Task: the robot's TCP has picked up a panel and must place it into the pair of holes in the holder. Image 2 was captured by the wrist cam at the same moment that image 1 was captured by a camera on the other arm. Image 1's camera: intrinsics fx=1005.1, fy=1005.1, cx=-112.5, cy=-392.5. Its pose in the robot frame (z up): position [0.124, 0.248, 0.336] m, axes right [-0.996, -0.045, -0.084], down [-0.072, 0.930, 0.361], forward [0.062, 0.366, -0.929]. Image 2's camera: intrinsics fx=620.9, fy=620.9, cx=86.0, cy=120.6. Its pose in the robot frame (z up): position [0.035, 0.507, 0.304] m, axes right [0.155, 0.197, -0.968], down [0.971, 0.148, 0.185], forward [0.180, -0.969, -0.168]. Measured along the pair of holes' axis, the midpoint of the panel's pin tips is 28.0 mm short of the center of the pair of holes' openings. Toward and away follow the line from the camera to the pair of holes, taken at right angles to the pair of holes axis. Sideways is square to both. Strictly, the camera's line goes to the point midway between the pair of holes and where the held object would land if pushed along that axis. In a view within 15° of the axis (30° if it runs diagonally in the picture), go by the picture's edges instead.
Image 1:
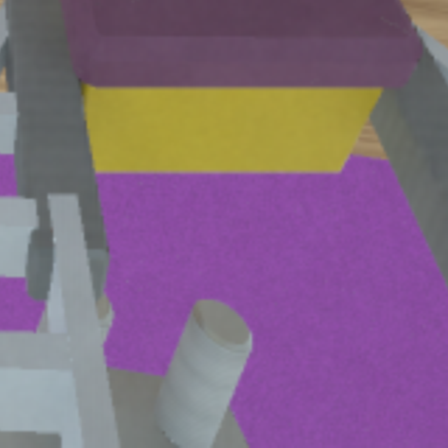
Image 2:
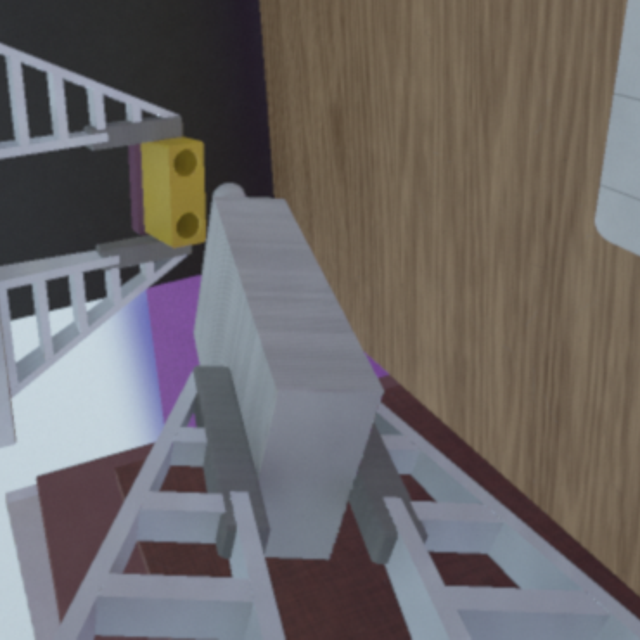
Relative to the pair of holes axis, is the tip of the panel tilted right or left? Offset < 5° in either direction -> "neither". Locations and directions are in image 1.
neither

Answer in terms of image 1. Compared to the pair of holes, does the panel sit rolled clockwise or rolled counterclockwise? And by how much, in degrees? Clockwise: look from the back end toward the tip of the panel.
2° clockwise

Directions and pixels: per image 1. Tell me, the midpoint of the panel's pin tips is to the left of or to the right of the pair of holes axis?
Right

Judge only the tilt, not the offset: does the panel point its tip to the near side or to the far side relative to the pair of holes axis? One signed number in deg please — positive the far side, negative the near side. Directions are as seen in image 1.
29

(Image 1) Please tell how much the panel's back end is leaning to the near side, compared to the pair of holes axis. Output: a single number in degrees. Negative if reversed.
29

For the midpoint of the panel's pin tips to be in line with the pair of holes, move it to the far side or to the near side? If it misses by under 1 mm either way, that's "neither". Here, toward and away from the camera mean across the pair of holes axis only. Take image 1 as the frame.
Far side

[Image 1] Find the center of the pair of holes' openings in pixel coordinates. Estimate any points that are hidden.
(191, 120)

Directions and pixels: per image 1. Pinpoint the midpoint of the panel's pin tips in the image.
(155, 309)

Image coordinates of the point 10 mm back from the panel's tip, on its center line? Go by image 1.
(128, 378)

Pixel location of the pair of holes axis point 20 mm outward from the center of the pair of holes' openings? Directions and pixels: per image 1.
(160, 210)

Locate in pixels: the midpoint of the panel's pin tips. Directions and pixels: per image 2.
(223, 228)

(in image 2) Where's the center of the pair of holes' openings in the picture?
(187, 195)

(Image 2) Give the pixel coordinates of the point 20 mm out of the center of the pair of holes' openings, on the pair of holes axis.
(228, 211)

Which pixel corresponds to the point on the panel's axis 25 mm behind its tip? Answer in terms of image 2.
(245, 297)

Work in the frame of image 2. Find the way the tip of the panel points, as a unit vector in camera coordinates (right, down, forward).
[0.01, -0.42, 0.91]

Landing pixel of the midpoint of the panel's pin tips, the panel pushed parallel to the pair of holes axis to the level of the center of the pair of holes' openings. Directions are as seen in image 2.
(165, 202)

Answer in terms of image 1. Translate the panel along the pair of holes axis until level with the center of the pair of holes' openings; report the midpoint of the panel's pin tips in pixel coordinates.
(200, 188)
